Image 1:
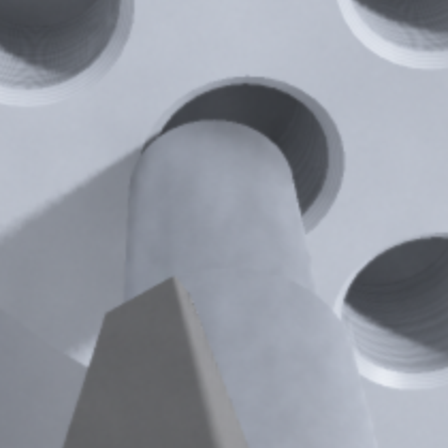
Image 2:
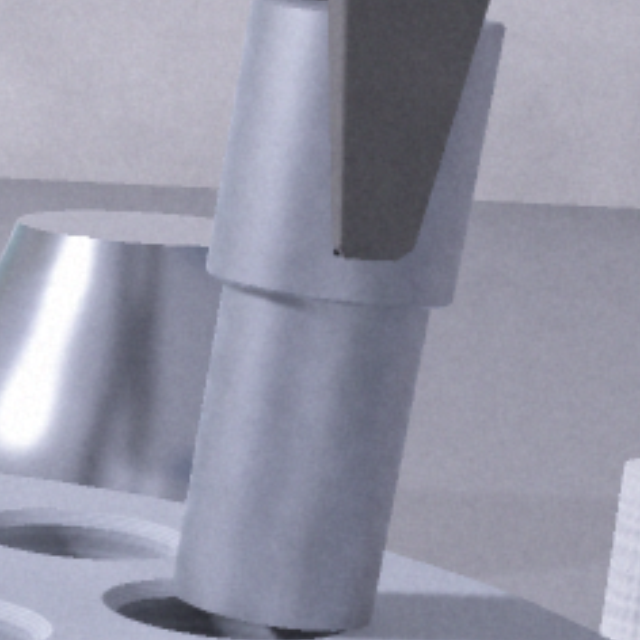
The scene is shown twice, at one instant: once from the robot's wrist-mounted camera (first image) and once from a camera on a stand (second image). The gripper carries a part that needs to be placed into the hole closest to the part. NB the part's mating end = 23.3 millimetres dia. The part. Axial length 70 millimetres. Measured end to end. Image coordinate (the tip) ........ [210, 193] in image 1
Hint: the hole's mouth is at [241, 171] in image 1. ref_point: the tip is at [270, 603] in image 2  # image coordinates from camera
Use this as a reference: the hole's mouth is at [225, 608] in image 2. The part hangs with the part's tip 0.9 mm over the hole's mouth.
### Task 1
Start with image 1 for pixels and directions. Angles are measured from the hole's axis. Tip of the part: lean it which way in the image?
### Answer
Left

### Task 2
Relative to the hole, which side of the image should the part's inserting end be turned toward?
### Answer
Left

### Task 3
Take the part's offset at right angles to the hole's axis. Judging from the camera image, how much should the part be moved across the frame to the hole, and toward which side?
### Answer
4.9 mm toward the right

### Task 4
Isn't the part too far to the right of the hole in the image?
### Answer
No

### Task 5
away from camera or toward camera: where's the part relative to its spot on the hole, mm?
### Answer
away from camera, 1.9 mm
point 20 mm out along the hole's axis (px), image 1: [260, 245]
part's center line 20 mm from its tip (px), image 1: [217, 274]
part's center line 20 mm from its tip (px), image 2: [299, 441]
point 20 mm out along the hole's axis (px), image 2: [244, 445]
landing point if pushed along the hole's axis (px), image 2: [269, 610]
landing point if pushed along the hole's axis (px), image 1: [210, 190]
